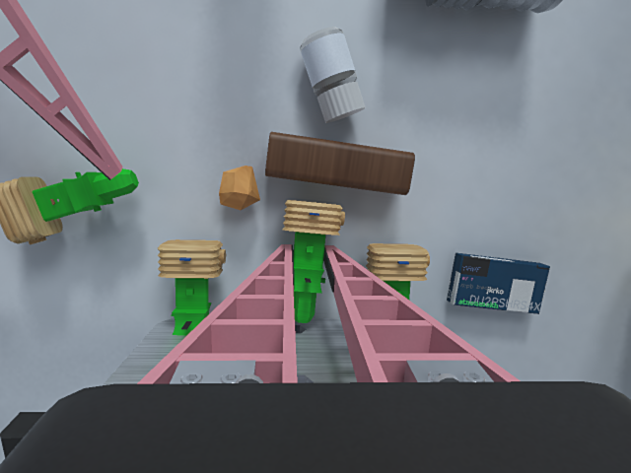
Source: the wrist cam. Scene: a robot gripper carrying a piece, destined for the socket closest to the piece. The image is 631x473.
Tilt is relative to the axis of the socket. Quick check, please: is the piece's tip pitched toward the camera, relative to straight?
Yes
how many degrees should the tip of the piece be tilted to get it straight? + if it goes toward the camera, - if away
-6°
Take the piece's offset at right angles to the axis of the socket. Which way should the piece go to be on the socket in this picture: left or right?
left
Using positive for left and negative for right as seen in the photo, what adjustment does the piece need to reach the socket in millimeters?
+3.8 mm
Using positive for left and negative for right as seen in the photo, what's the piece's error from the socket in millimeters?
-3.8 mm
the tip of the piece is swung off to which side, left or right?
left
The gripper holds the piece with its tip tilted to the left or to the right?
The tip is tilted to the left.
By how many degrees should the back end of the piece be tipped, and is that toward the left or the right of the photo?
4°, toward the left.
